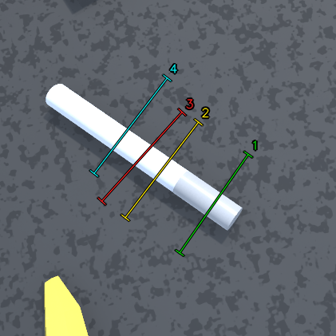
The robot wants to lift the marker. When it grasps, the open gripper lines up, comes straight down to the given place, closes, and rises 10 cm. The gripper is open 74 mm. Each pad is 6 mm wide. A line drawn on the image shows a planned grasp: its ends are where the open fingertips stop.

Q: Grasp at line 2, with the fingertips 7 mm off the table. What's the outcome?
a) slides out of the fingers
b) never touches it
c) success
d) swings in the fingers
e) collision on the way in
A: c
